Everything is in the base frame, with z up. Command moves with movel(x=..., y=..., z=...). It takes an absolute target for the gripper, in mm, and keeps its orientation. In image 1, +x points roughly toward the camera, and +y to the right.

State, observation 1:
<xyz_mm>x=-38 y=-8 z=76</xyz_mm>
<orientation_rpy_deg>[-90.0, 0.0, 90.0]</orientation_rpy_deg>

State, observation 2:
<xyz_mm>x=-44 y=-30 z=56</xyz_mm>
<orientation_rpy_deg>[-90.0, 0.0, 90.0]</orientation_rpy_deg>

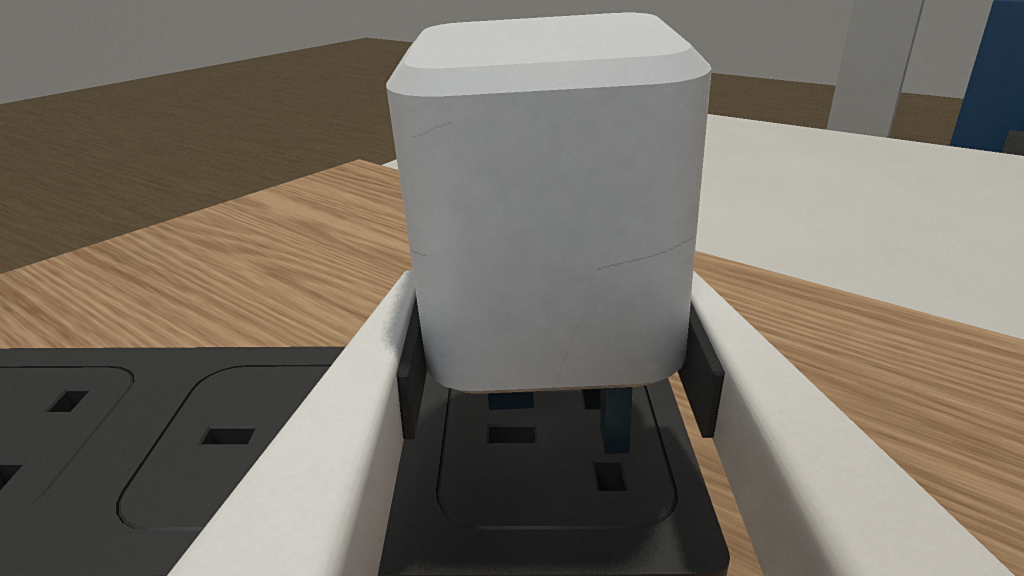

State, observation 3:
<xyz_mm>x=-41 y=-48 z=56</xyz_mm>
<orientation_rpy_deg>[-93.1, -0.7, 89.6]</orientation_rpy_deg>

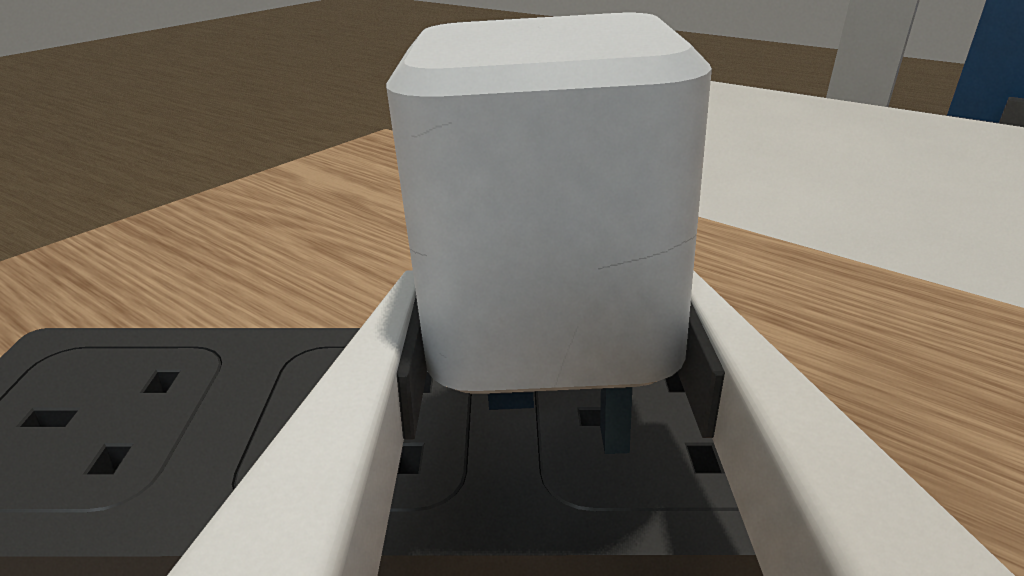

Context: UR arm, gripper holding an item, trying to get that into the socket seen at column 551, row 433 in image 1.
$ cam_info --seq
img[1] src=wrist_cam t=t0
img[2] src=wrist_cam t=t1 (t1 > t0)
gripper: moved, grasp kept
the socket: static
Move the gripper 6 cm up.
movel(x=-41, y=-48, z=116)

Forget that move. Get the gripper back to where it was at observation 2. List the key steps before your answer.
Now at x=-41 y=-48 z=56
Move by x=-3 y=18 z=0
x: -41 - 3 = -44
y: -48 + 18 = -30
z: 56 + 0 = 56
Answer: movel(x=-44, y=-30, z=56)
